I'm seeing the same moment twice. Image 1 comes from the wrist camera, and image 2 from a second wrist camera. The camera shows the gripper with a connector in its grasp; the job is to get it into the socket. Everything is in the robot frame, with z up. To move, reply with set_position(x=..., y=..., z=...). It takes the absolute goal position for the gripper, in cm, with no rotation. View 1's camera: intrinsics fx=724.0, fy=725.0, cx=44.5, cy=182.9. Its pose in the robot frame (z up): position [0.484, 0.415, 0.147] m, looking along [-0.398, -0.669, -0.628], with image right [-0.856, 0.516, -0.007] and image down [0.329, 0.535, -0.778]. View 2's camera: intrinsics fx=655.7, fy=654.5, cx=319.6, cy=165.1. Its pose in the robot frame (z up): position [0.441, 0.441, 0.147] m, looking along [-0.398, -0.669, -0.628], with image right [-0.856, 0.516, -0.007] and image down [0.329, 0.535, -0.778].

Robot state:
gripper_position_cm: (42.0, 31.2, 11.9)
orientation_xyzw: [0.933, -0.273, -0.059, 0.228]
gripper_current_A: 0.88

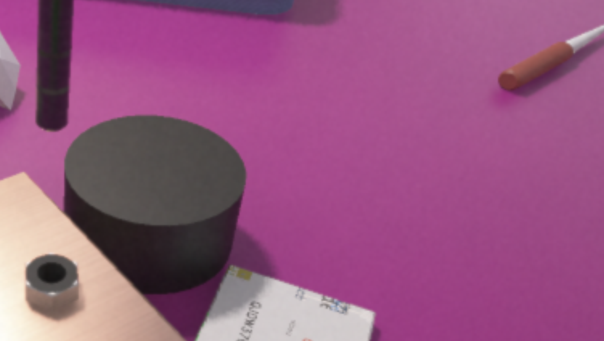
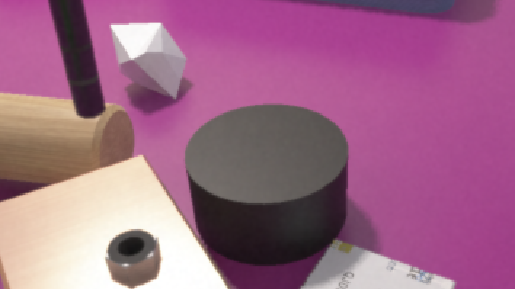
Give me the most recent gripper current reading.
0.88 A
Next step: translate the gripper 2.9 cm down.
set_position(x=42.0, y=31.2, z=9.0)
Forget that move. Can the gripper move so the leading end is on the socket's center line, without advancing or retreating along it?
set_position(x=41.9, y=31.0, z=11.9)
